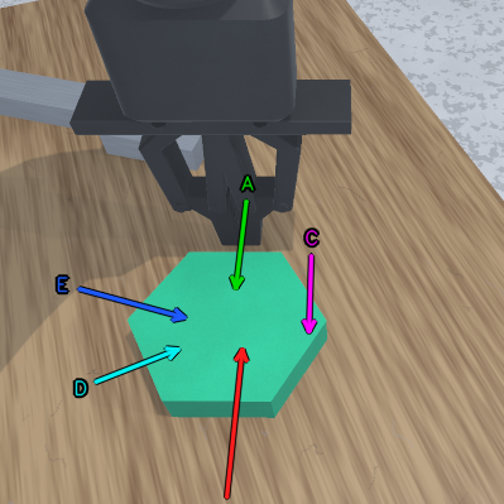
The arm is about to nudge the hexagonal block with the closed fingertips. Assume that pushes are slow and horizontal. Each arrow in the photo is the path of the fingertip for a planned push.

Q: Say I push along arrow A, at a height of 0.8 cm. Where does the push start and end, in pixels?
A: From (246, 201) to (235, 287)

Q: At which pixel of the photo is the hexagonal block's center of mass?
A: (229, 330)

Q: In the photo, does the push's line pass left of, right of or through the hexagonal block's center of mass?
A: Through it

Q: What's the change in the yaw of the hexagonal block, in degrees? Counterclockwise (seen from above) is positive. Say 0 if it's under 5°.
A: 0
